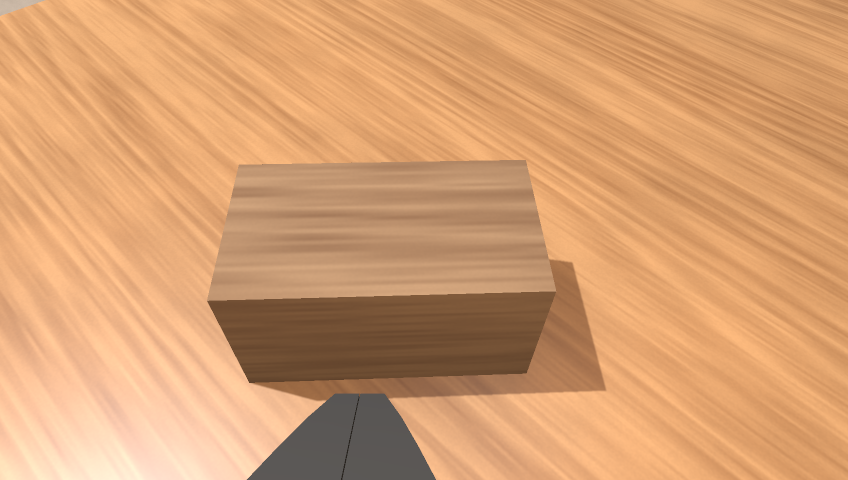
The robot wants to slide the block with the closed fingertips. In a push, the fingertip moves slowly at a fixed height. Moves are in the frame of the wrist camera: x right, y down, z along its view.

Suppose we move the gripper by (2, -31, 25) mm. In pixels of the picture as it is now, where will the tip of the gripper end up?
(379, 260)

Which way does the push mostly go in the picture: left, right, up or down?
up

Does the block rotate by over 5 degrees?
No.
